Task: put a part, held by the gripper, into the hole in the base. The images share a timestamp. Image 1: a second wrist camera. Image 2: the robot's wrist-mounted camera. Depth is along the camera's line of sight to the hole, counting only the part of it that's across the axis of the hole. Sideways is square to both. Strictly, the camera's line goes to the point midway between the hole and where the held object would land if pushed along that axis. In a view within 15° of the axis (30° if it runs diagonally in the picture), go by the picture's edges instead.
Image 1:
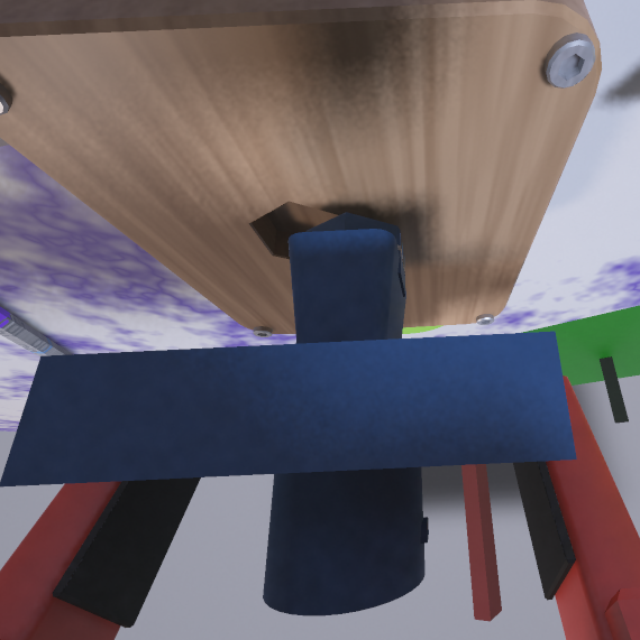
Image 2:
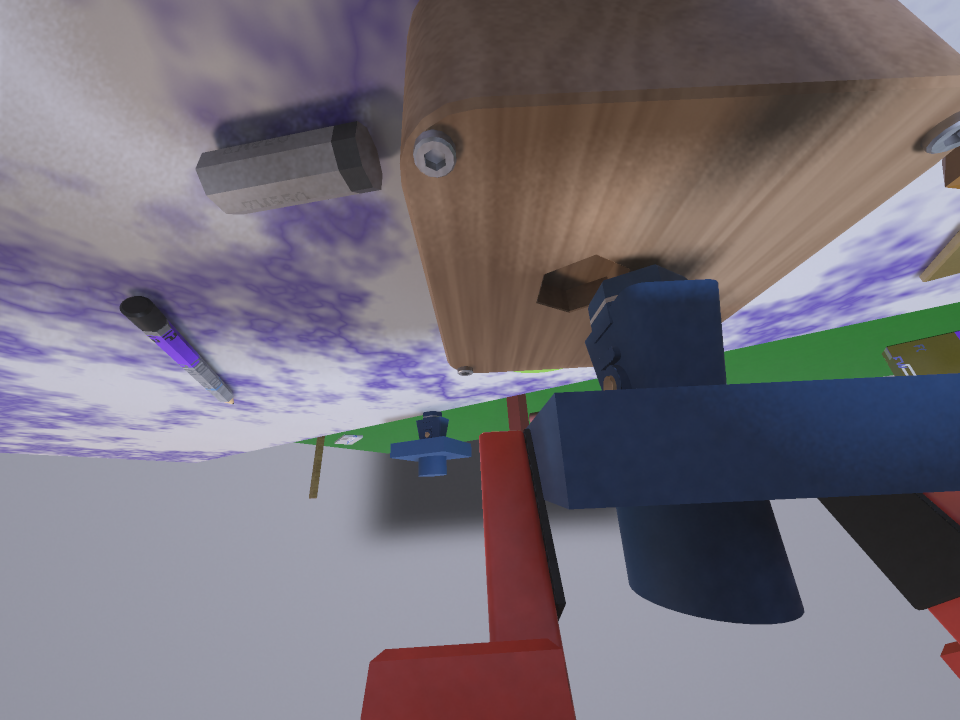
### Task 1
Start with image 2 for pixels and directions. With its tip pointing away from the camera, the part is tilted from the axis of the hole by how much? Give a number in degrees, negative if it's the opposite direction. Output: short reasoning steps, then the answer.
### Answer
If it were straight, the part would be seen about 60° from end-on
It's seen about 63° from end-on
Its back end leans 63 - 60 = 3° farther from the camera, so its tip points closer to the camera
Answer: -3

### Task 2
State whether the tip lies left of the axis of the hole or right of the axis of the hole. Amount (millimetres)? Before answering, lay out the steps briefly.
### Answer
Tip at [633, 291], hole at [581, 287]
Gap along the axis ≈ 2.9 mm
Pushed straight in, it lands at [630, 279]
Its miss has a component of 49.8 px right
Scale that way ≈ 5.08 px/mm
Offset = 49.8 / 5.08 = 9.8 mm
Answer: 9.8 mm right

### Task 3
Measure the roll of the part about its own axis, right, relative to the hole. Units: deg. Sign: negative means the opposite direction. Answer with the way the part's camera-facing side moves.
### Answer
-1
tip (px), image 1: [357, 242]
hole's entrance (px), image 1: [308, 238]
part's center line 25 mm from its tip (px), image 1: [354, 375]
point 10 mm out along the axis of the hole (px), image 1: [304, 283]
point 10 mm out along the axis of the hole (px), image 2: [589, 328]
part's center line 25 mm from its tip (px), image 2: [661, 410]
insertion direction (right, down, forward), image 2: [-0.06, -0.92, 0.39]
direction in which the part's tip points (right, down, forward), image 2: [-0.04, -0.94, 0.34]
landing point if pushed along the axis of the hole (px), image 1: [357, 229]

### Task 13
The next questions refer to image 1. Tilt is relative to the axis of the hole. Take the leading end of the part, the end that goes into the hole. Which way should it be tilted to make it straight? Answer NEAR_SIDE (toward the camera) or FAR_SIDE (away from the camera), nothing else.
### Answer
FAR_SIDE
